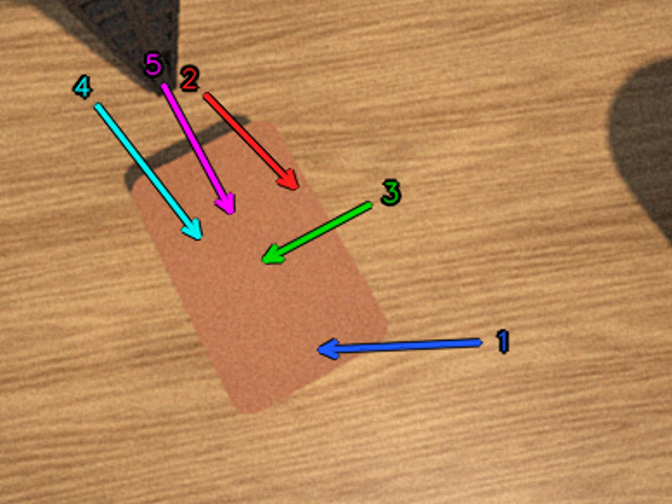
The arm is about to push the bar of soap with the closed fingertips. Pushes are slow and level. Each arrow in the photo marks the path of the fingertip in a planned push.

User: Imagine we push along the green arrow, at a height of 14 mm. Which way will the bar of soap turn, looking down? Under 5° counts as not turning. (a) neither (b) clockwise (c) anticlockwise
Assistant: a
